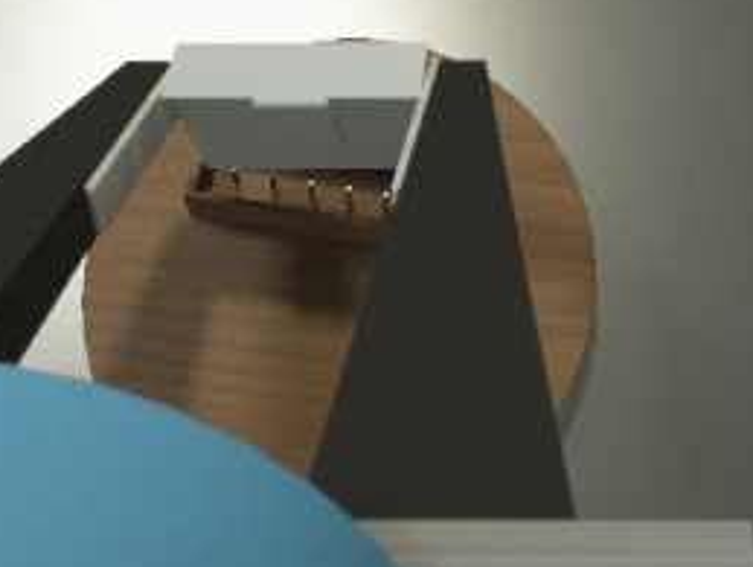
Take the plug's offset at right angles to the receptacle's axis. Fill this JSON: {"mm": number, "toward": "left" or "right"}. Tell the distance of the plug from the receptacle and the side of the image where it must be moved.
{"mm": 2.3, "toward": "left"}
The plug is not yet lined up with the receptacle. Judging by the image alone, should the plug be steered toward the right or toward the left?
Toward the left
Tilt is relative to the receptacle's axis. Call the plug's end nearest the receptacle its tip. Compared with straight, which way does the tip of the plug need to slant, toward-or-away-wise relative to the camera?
Away from the camera
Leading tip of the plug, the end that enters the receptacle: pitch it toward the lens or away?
Away
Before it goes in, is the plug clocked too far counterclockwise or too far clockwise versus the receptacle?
counterclockwise
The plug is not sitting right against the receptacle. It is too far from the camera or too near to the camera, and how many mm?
Too far from the camera, by 1.2 mm.
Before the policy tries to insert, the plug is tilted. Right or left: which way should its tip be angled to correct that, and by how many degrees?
Left, 11 degrees
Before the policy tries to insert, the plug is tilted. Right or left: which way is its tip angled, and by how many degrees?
Right, 11 degrees
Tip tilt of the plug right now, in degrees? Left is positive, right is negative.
-11°
